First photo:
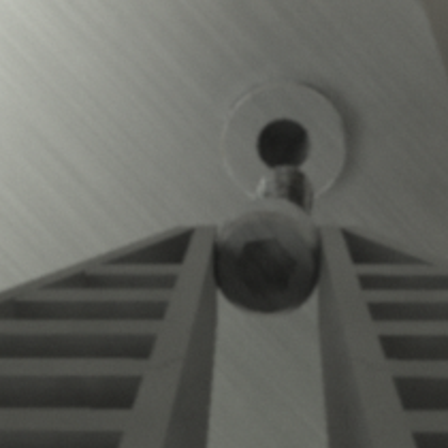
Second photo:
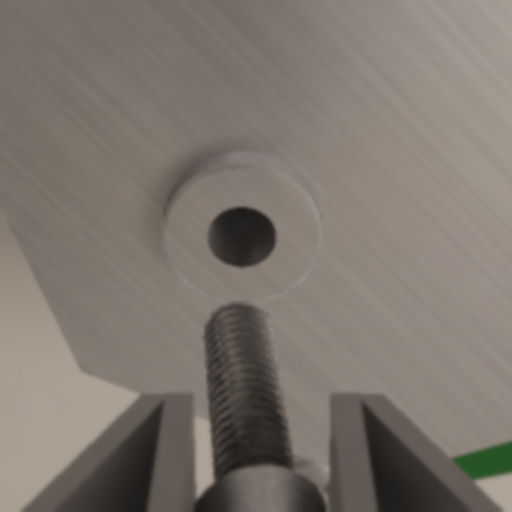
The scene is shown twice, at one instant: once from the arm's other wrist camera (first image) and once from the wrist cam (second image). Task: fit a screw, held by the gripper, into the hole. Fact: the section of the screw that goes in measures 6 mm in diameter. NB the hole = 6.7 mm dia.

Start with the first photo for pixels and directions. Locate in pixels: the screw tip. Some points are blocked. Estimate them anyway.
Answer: [286, 191]
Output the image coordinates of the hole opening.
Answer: [283, 145]
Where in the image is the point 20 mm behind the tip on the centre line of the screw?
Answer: [270, 249]
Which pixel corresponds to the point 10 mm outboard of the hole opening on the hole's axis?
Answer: [285, 169]
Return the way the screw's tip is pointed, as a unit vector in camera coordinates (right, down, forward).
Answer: [0.10, -0.08, 0.99]
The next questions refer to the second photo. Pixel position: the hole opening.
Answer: [242, 237]
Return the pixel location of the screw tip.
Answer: [238, 327]
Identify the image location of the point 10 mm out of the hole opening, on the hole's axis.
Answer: [240, 297]
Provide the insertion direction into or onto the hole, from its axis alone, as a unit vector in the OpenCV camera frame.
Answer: [0.00, -0.33, 0.94]
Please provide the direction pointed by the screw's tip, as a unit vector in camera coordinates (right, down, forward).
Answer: [-0.09, -0.39, 0.92]
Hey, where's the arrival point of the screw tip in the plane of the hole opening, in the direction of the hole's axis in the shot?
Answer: [241, 230]
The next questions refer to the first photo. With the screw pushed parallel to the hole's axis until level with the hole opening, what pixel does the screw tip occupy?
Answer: [284, 151]
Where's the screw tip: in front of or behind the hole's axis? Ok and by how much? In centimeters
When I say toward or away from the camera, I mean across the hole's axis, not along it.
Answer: Behind, 0.08 cm
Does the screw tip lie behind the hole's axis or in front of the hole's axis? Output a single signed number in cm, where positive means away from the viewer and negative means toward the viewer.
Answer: 0.08
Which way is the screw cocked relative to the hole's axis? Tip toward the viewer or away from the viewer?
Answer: Away
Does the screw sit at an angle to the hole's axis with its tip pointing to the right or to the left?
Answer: Right
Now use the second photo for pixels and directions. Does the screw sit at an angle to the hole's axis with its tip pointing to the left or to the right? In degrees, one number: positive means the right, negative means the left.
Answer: -5
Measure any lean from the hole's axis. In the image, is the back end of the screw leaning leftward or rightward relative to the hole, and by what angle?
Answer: Rightward, 5°
